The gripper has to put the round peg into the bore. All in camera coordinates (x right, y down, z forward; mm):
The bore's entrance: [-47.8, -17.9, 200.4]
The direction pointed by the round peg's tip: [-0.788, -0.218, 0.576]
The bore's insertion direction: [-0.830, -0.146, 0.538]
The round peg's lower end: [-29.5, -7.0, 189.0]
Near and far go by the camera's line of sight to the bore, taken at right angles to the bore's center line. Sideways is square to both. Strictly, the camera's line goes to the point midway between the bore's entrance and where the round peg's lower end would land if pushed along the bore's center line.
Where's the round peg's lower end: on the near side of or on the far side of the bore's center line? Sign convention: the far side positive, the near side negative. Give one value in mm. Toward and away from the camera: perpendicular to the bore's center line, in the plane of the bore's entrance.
0.8
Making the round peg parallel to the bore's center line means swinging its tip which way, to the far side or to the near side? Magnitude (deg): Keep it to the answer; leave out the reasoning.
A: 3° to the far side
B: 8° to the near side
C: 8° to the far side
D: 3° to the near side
D
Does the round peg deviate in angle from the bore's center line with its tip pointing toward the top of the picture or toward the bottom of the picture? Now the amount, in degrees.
up, 4°
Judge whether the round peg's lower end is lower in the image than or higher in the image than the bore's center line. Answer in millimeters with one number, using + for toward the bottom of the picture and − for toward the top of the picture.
7.6
